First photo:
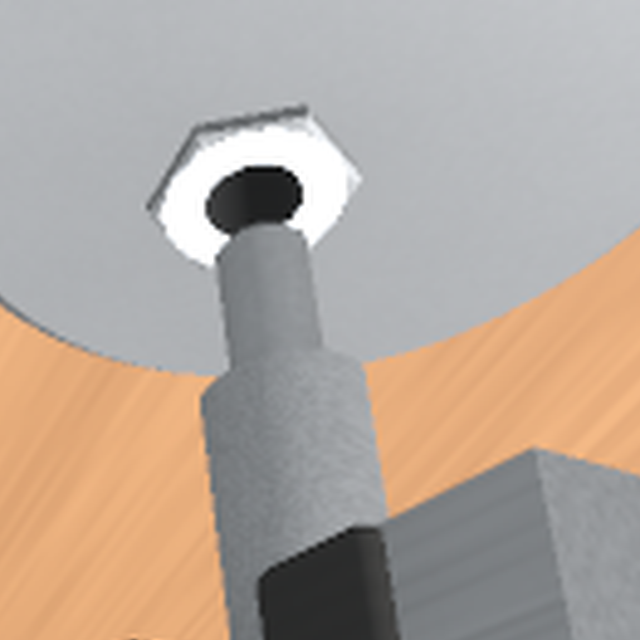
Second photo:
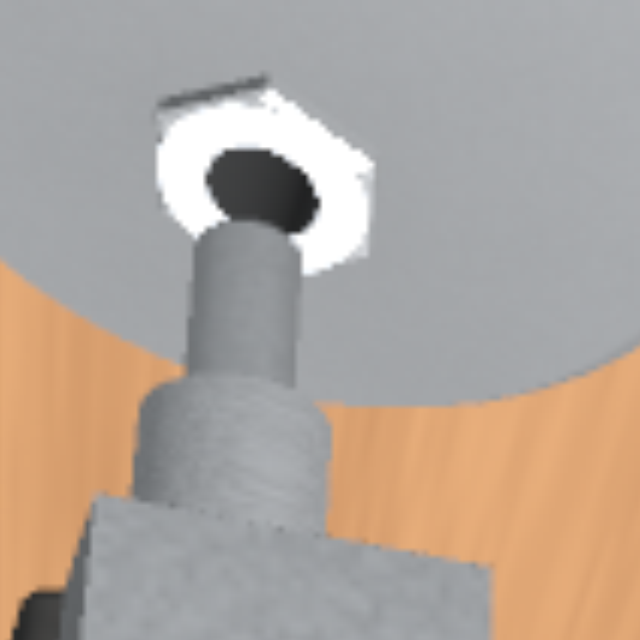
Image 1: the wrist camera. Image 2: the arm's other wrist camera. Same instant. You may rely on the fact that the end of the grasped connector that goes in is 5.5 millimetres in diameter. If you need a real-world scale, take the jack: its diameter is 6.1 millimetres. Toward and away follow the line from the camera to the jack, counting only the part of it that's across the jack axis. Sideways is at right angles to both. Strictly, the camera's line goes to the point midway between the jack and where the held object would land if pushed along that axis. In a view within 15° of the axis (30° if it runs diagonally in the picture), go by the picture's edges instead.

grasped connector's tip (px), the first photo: [259, 240]
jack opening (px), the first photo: [253, 201]
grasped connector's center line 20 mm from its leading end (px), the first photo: [300, 522]
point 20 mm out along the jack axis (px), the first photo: [274, 434]
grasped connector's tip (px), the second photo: [249, 240]
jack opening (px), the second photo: [262, 192]
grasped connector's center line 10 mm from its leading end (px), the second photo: [237, 407]
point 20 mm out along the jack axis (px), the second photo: [164, 477]
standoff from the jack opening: 0.0035 m
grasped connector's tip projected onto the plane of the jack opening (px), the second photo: [265, 194]
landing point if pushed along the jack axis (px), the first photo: [255, 202]

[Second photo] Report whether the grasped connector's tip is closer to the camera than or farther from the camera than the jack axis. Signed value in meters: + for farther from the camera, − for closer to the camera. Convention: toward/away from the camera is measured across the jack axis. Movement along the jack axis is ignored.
0.0000

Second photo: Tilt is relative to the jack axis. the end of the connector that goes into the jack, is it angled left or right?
left

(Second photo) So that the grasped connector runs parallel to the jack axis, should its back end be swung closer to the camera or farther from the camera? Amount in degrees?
closer, 8.1 degrees

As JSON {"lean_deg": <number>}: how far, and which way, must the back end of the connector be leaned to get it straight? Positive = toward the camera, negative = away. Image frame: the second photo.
{"lean_deg": 8.1}

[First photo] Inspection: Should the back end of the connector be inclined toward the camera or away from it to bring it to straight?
The back end should be inclined 14.0° toward the camera.

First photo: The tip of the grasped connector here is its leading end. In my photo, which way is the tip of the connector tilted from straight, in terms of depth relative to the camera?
Toward the camera

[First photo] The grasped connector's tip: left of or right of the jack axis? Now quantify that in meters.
right, 0.0001 m
